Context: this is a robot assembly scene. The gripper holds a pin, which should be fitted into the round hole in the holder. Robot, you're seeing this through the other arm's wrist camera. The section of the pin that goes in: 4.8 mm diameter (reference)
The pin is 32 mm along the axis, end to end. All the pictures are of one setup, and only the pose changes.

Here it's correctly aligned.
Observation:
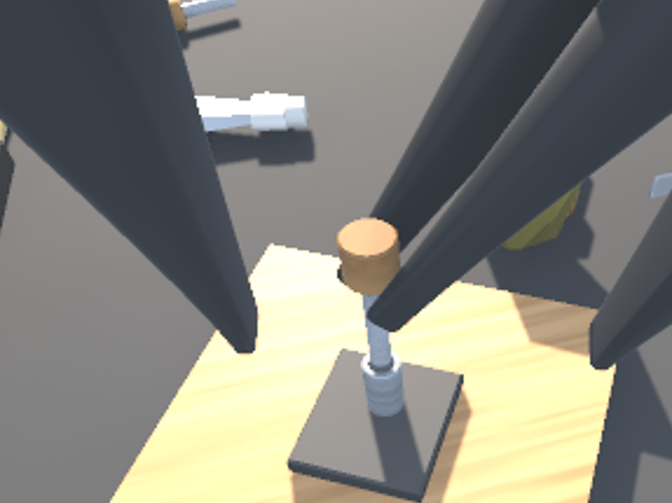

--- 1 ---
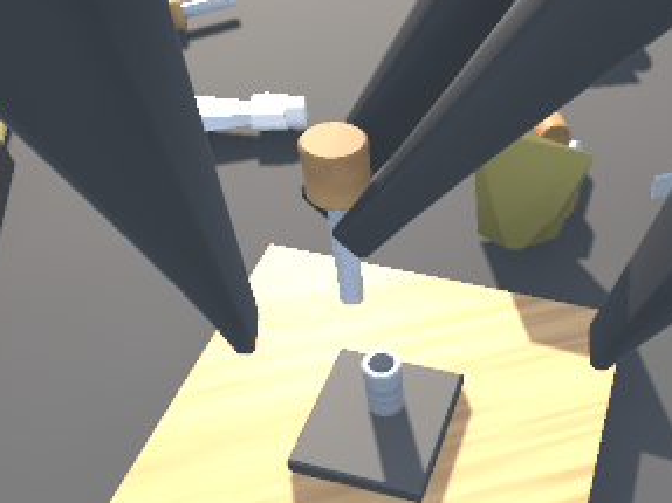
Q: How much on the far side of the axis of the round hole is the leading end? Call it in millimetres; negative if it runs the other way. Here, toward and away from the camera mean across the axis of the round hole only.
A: -0.3
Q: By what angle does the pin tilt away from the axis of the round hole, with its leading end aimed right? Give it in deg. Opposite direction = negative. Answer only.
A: -1

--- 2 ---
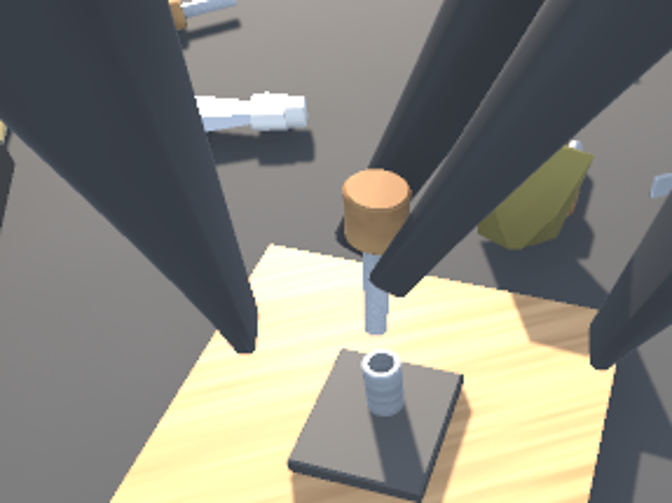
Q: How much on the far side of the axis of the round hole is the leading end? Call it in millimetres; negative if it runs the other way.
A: -2.6
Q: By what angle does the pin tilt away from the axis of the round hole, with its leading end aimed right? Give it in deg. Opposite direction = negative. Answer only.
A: -5

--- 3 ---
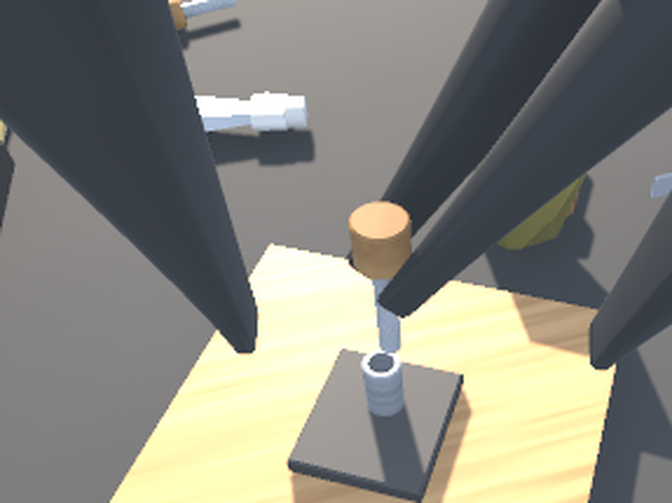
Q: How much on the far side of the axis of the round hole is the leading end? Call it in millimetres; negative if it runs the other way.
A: 1.0
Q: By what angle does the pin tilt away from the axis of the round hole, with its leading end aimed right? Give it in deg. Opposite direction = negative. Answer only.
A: 0

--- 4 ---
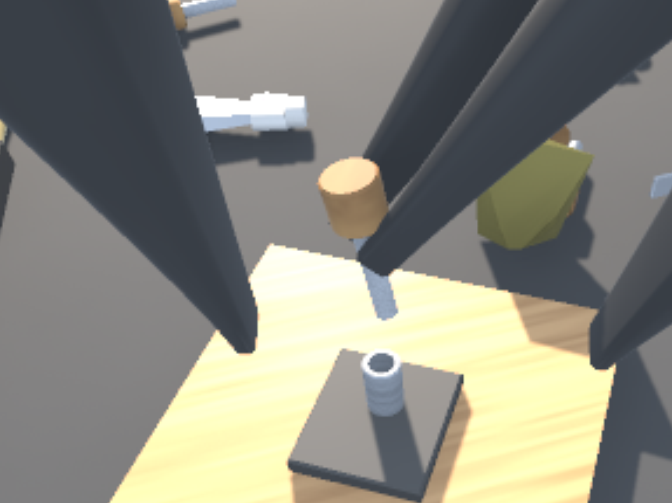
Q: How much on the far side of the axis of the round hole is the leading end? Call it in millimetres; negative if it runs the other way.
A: 4.6
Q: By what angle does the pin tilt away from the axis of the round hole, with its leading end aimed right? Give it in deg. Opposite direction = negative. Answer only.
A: 8

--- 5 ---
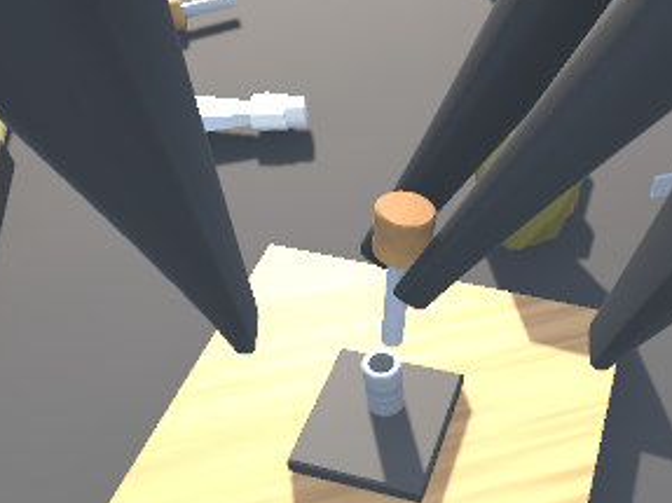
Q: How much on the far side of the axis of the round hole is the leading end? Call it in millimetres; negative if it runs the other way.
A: 1.2
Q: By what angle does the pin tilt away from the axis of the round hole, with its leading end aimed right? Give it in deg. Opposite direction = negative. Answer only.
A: -8

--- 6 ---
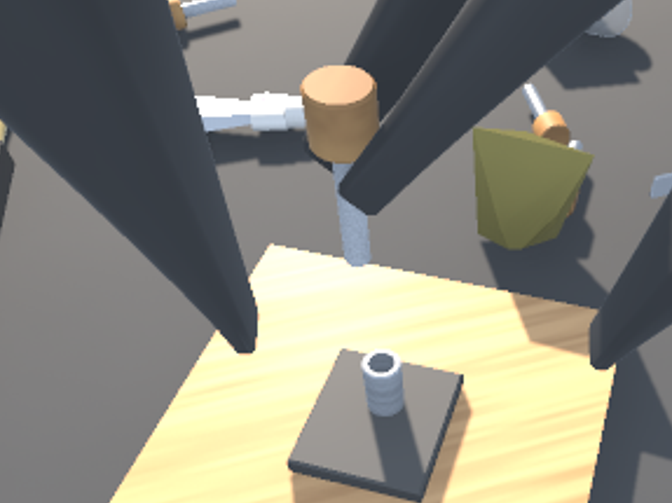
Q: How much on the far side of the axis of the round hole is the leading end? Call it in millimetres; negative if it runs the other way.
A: -0.4
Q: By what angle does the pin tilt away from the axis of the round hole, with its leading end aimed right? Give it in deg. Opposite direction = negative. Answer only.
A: -1
